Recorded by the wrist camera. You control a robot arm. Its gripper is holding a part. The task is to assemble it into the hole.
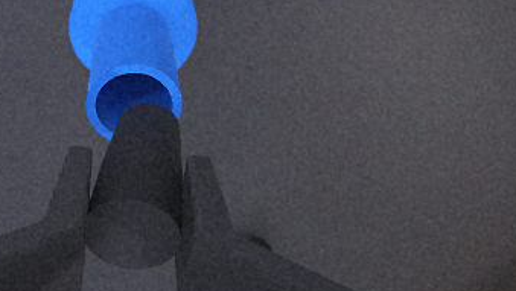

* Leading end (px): (148, 128)
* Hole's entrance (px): (133, 106)
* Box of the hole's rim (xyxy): [95, 72, 172, 138]
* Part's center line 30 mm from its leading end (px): (132, 225)
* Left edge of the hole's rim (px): (95, 107)
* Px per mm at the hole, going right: 4.6
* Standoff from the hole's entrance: 2.7 mm
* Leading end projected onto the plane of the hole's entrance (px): (148, 122)
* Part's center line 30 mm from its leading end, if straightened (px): (153, 225)
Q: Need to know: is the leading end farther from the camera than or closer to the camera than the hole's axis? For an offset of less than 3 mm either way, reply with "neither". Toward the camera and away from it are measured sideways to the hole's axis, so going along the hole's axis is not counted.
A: Farther
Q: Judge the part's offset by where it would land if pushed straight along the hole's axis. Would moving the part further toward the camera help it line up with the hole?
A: Yes
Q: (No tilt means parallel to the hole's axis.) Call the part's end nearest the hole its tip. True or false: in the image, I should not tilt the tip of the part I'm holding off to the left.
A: False
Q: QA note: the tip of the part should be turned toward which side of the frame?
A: Left
